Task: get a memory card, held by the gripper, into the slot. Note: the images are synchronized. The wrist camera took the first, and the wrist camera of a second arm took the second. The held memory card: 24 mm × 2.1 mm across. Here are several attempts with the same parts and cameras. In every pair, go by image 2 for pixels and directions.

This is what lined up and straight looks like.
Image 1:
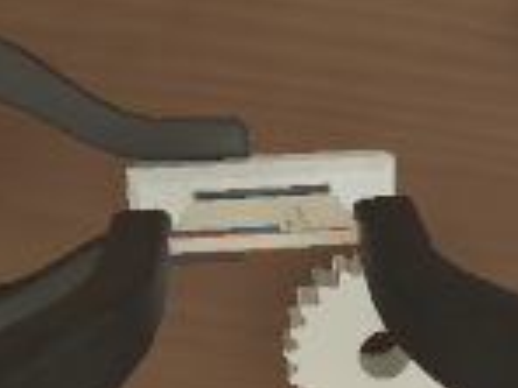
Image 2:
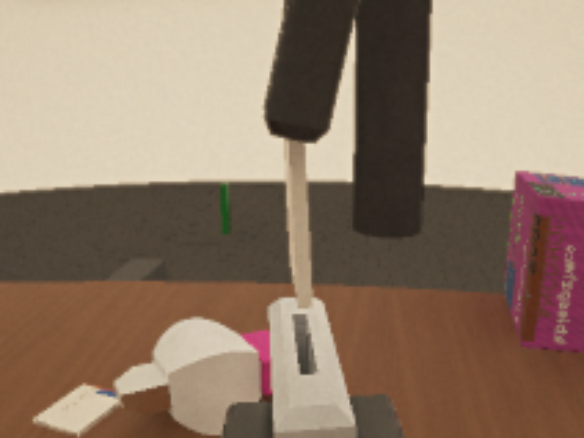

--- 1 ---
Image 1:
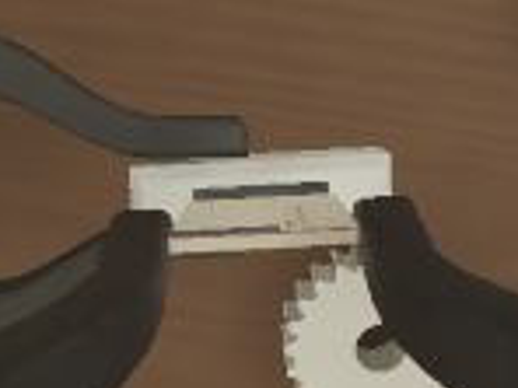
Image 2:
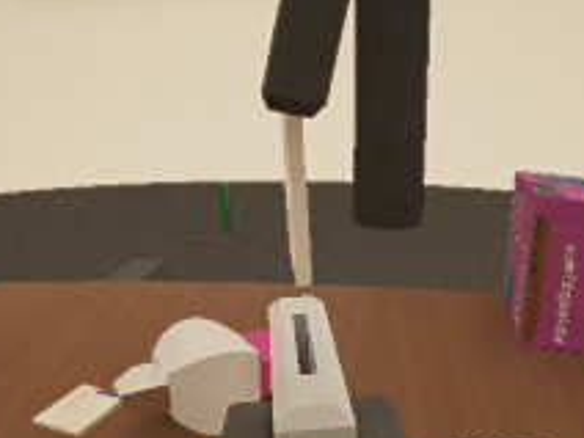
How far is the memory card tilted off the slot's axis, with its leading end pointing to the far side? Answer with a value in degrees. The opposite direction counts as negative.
0

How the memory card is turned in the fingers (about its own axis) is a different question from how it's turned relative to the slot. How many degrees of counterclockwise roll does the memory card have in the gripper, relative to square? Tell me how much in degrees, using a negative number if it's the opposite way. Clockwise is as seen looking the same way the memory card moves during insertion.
0

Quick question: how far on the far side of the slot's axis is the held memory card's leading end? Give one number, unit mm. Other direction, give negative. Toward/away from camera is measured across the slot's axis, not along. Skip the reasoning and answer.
0

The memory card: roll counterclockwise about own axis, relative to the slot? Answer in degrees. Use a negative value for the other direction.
0

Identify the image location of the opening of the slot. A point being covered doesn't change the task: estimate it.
[303, 340]
